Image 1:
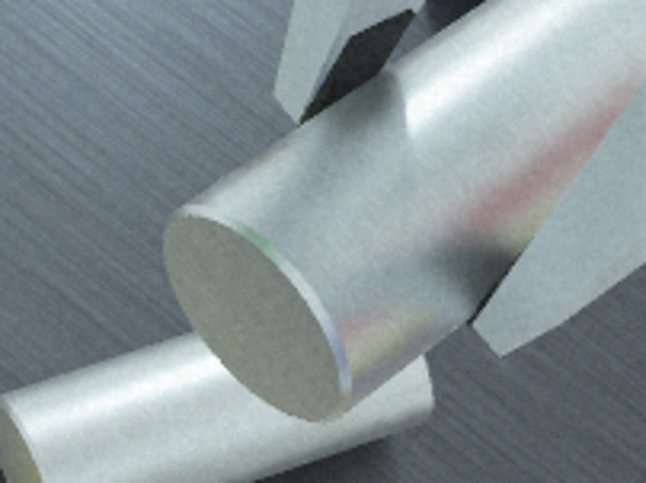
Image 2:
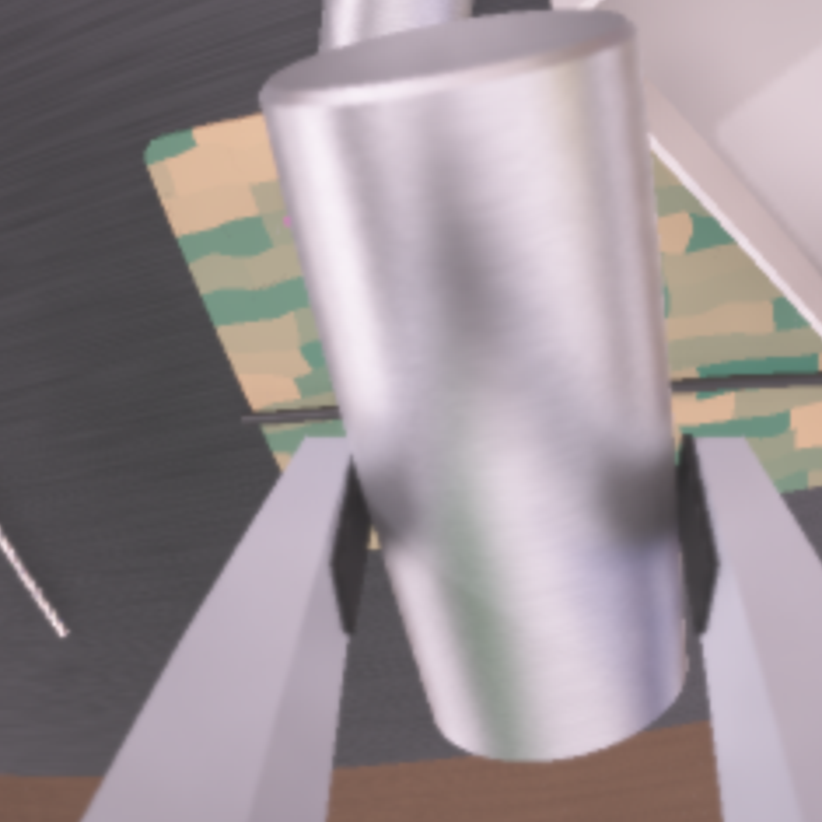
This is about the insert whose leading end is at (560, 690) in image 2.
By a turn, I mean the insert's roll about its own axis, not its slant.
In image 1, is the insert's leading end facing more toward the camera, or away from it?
Toward
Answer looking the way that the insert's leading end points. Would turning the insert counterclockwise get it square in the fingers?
No
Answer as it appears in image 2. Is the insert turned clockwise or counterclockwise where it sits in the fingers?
Counterclockwise
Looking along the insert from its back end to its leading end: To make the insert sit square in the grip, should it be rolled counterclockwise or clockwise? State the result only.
Clockwise
